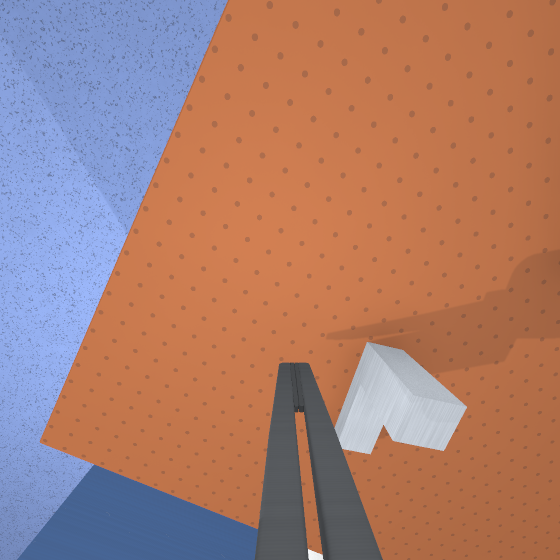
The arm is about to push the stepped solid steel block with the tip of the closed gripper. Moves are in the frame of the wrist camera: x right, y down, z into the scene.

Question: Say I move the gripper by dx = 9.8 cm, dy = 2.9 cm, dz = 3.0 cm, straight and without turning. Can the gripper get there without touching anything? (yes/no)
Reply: no
